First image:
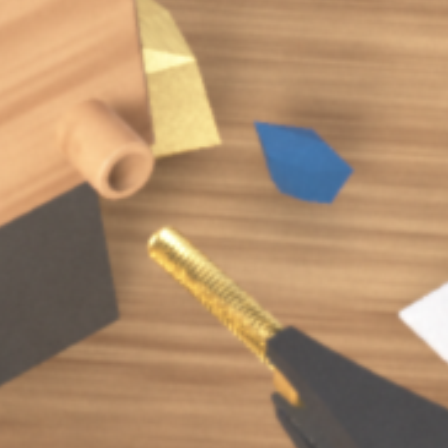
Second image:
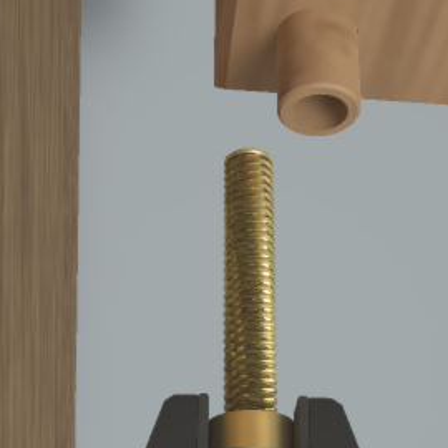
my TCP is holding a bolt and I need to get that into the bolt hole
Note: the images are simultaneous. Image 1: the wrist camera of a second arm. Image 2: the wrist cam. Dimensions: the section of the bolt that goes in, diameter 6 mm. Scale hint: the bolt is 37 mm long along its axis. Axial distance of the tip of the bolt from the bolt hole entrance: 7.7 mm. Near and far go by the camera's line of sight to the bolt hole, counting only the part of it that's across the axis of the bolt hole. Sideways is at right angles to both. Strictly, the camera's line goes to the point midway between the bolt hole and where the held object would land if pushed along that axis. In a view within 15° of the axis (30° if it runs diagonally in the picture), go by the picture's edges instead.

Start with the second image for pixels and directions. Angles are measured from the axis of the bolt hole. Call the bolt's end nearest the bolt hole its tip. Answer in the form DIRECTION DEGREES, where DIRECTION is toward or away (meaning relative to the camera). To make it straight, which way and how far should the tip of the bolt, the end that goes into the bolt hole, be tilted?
away 2
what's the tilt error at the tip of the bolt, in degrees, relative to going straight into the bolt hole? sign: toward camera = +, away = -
+2°
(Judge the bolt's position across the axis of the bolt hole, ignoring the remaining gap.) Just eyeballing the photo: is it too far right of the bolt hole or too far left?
It's too far left.
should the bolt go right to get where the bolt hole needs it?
yes
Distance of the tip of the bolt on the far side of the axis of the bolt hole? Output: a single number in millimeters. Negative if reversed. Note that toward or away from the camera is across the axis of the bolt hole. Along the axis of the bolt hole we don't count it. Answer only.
-1.4
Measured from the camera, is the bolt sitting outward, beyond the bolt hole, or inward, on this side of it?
Inward
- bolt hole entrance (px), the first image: (127, 172)
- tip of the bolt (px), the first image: (162, 241)
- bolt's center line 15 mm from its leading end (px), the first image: (223, 297)
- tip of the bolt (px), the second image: (248, 161)
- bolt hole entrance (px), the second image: (319, 112)
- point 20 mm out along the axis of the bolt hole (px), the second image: (323, 255)
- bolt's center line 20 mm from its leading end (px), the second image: (249, 315)
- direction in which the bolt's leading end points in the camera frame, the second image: [-0.01, -0.93, 0.36]
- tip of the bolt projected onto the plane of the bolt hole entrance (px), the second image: (248, 107)
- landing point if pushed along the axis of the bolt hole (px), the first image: (133, 212)
